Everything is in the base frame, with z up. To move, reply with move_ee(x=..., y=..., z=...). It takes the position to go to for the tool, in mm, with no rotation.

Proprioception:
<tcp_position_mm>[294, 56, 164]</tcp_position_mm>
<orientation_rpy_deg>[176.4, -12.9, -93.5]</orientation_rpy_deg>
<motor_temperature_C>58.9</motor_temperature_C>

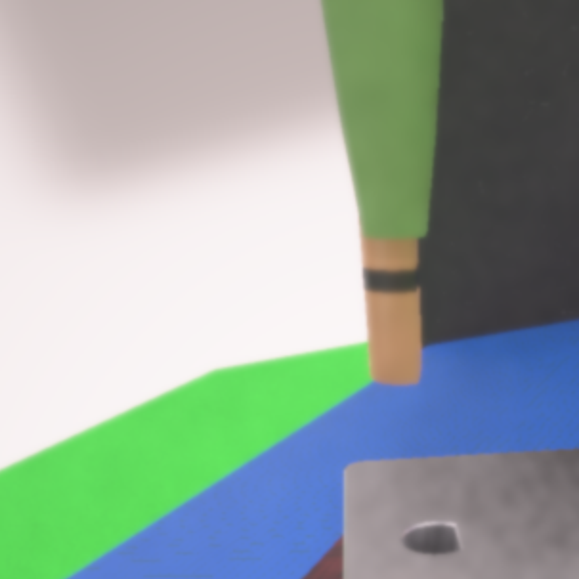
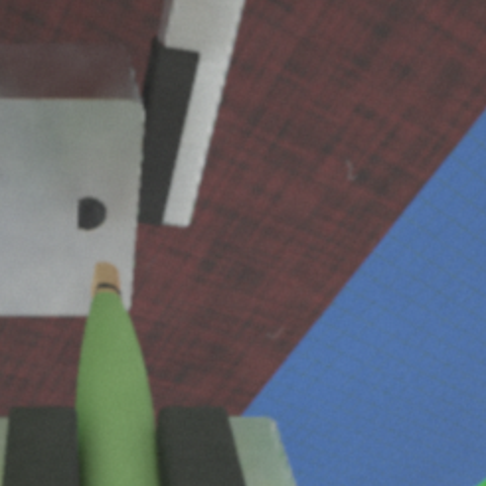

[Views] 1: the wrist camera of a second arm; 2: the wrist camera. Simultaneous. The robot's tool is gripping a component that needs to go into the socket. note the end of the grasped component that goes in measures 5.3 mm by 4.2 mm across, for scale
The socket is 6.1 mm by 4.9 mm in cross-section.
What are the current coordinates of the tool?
[294, 56, 164]
